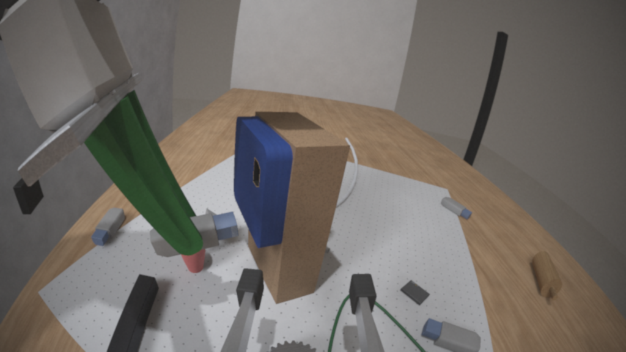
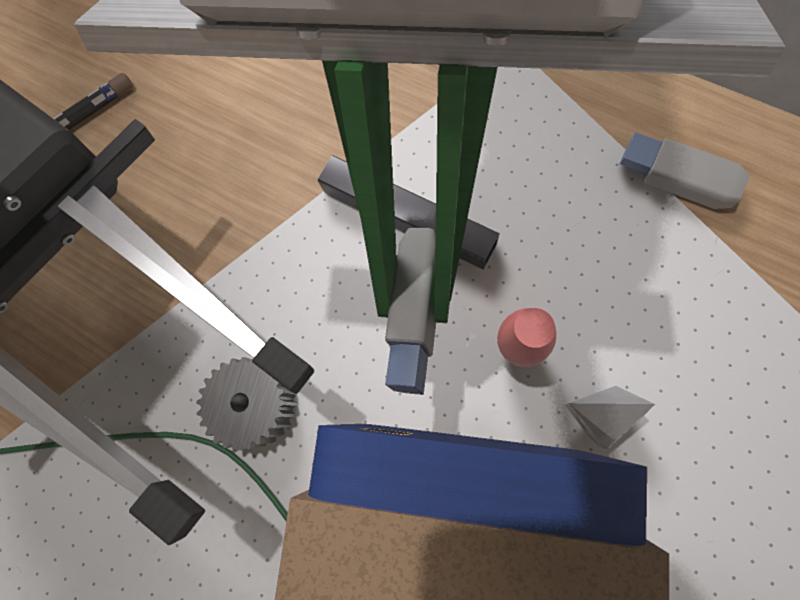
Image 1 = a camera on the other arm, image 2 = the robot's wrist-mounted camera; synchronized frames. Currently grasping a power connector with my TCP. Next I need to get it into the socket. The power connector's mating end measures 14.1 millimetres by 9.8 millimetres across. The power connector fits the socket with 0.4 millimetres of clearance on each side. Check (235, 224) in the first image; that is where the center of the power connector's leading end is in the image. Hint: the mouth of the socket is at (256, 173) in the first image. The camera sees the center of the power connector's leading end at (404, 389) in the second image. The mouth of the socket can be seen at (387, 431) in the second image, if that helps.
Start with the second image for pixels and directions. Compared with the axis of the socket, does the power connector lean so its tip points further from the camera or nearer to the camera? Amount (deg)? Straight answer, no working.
6° nearer
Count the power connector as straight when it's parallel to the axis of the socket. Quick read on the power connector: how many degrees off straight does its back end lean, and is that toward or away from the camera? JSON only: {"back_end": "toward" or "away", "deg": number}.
{"back_end": "away", "deg": 6}
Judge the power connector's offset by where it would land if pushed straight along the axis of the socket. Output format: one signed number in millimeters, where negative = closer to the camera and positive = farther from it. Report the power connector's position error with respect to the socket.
33
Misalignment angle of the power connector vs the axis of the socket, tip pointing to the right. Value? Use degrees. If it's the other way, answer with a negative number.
-1
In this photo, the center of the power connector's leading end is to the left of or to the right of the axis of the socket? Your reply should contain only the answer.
Right
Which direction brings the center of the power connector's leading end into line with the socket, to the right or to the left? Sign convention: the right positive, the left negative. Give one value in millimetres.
-3
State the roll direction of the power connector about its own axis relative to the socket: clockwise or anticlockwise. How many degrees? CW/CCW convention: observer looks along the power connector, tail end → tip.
8° clockwise
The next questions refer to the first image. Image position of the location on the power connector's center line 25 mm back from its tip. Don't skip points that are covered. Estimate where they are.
(196, 233)
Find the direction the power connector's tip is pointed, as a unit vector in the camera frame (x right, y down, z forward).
[0.88, -0.18, 0.43]
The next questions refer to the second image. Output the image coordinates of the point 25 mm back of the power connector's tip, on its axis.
(413, 313)
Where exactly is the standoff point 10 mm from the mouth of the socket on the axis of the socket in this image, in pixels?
(392, 389)
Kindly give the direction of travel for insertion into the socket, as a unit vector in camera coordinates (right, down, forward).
[-0.12, 0.97, -0.21]
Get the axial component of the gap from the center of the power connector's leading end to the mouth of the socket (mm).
12
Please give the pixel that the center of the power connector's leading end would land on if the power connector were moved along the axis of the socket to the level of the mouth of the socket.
(399, 428)
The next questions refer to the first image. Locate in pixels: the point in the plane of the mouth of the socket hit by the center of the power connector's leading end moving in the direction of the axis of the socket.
(254, 222)
